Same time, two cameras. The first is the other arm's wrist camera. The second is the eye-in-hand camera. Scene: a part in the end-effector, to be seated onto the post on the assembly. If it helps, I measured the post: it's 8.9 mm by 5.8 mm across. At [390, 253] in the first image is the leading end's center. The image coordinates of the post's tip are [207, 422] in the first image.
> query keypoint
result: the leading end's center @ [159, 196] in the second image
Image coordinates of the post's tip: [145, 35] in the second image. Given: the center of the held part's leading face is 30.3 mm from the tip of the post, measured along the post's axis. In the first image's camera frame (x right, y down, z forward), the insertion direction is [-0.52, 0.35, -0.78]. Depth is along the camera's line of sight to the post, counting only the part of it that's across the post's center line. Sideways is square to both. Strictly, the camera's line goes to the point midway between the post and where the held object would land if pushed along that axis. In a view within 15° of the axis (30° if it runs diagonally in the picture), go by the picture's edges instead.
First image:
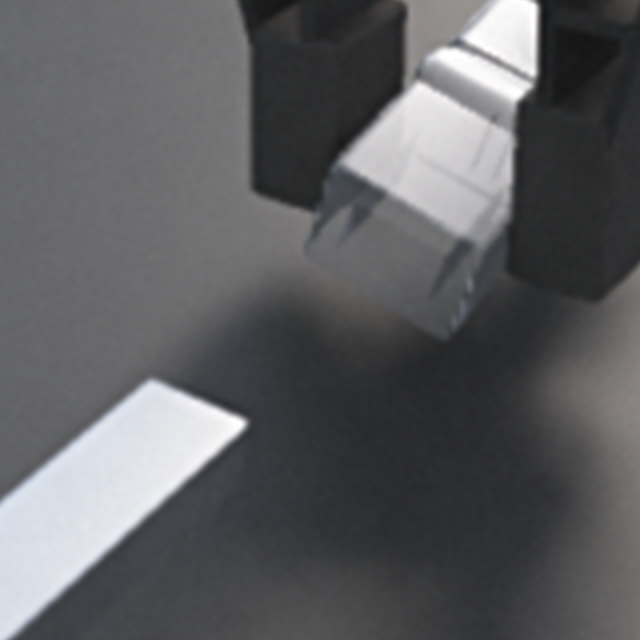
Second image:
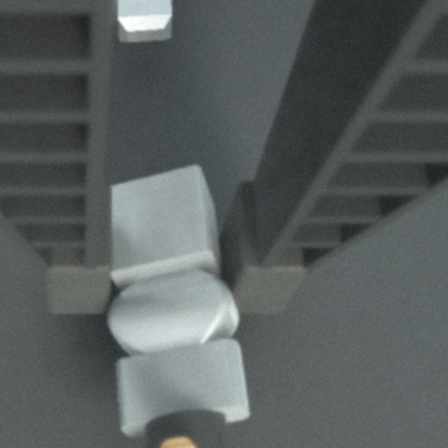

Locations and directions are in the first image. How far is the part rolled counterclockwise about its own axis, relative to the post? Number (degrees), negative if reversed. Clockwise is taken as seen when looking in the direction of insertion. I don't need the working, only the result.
14.5
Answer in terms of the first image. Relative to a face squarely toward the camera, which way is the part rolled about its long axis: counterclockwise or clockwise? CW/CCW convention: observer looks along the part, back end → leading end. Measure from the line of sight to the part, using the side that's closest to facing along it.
Clockwise
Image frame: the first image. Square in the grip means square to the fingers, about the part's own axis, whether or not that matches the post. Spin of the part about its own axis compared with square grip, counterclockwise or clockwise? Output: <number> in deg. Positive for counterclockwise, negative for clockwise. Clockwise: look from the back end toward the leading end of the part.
19.2
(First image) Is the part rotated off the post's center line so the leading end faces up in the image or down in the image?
Down
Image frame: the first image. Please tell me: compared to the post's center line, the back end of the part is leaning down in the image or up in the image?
Up
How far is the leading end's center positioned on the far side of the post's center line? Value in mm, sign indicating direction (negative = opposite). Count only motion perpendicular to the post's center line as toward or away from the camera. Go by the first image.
1.2
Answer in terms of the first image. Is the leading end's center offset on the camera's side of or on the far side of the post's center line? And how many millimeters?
Far side, 1.2 mm
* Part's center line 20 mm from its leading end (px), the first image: [487, 141]
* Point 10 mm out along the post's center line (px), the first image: [276, 361]
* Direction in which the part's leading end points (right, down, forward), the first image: [-0.48, 0.44, -0.76]
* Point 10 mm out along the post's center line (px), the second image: [147, 85]
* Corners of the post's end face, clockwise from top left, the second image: [127, 30], [163, 28], [162, 39], [127, 42]
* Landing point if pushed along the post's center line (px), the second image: [152, 37]
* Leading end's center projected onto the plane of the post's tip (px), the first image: [194, 424]
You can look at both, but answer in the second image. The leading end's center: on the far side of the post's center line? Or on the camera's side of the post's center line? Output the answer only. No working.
Far side
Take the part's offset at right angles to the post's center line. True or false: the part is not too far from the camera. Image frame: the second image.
False
